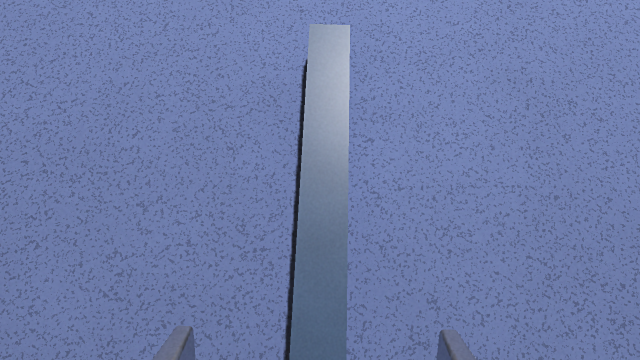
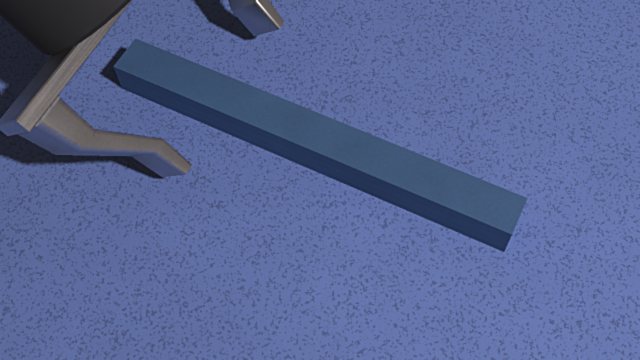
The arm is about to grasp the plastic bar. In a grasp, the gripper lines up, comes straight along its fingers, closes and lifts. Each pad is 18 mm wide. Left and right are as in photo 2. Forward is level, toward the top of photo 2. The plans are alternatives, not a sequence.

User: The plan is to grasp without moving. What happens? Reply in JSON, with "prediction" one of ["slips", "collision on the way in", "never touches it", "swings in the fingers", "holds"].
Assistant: {"prediction": "holds"}

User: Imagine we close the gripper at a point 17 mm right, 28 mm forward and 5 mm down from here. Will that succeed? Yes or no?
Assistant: No

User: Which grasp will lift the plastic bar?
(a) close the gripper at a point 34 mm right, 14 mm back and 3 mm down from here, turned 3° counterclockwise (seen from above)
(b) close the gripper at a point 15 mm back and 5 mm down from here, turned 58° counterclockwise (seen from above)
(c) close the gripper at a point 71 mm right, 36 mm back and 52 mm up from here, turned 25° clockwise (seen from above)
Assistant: (a)
